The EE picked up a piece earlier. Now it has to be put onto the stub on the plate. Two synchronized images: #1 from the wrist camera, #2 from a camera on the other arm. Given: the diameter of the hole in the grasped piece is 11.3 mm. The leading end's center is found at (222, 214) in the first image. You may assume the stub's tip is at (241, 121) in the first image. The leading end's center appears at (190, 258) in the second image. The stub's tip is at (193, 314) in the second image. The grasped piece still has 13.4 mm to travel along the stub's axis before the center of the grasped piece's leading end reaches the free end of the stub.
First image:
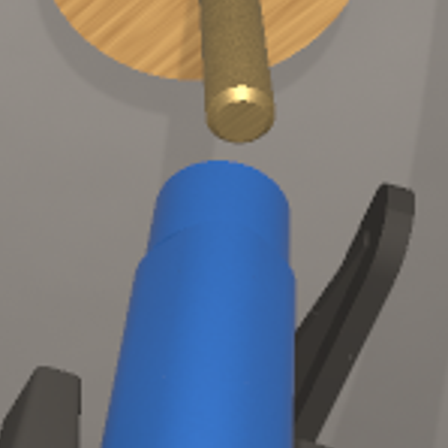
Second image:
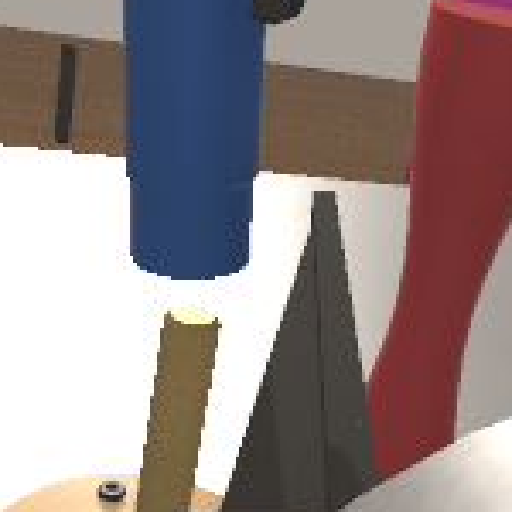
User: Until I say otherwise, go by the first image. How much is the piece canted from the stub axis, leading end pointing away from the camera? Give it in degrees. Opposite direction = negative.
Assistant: +4
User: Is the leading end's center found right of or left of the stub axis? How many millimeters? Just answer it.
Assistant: Left, 3.9 mm
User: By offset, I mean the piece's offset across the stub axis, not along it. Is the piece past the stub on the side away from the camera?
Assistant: Yes
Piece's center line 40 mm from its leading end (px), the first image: (198, 432)
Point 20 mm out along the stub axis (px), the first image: (249, 210)
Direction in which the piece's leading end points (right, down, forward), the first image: [0.13, -0.60, 0.79]
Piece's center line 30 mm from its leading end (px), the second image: (194, 77)
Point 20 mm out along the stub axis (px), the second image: (210, 209)
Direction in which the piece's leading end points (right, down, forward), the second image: [-0.06, 0.94, 0.34]
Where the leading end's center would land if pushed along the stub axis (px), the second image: (179, 330)
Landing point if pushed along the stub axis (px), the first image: (218, 156)
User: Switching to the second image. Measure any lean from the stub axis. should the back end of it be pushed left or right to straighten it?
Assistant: right
